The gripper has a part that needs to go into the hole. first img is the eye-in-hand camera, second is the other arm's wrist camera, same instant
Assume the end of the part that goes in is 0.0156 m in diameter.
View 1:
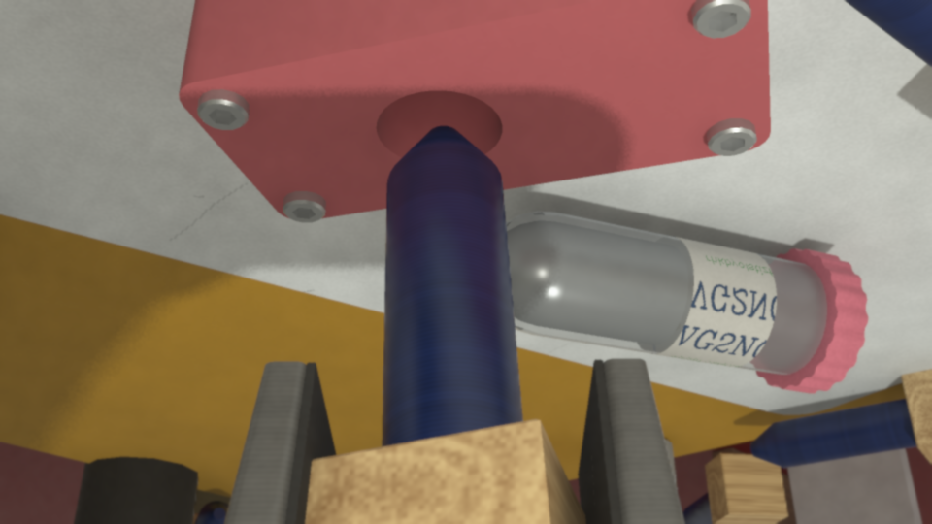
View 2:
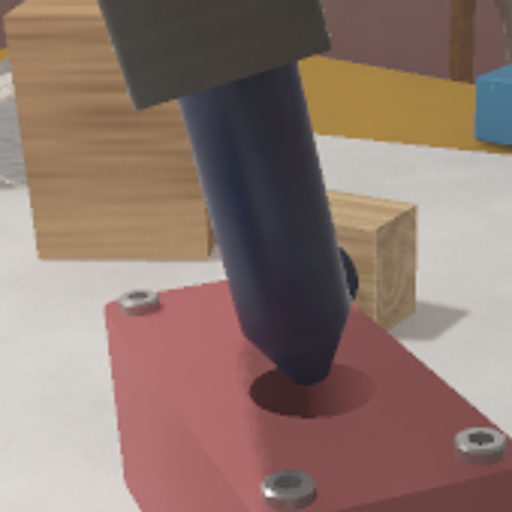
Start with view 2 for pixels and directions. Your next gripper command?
Swing the part's tail end 11° right, pivoting on its leading end. Then guide it straight in.
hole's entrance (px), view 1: [439, 130]
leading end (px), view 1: [443, 138]
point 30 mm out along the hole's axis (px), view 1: [437, 322]
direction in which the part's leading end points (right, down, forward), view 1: [-0.04, -0.77, 0.63]
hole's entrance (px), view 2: [312, 389]
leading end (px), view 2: [311, 377]
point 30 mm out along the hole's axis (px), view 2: [305, 177]
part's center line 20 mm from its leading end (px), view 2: [277, 242]
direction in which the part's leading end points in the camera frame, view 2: [0.23, 0.83, 0.51]
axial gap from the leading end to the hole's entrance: 1.5 mm
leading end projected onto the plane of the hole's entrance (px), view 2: [311, 387]
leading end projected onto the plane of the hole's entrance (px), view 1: [443, 129]
